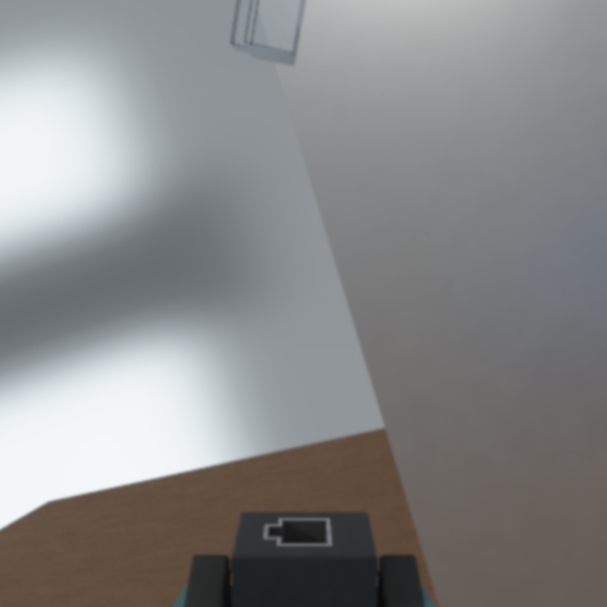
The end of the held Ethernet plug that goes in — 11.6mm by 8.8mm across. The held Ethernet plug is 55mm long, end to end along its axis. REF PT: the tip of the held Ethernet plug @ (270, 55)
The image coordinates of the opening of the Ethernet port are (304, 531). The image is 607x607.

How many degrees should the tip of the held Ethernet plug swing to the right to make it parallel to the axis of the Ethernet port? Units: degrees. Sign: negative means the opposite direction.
11
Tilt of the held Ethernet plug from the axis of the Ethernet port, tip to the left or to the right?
Left
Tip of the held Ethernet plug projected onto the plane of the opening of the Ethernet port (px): (274, 525)
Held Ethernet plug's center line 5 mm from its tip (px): (276, 16)
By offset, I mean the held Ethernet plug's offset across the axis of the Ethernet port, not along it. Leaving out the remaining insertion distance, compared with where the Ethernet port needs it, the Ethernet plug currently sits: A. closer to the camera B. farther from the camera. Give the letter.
B
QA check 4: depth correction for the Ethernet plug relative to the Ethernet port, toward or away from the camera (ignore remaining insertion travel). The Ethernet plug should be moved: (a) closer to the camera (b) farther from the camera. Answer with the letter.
a
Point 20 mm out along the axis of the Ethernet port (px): (304, 408)
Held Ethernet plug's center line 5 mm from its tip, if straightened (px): (269, 15)
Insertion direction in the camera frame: [0.00, 0.95, 0.32]
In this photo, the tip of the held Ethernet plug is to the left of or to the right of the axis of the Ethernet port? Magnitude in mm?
Left, 4.8 mm
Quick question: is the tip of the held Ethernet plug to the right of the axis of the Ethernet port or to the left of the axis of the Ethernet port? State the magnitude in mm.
Left, 4.8 mm
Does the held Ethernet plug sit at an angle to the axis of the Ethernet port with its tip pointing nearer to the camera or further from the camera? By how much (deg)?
0 deg
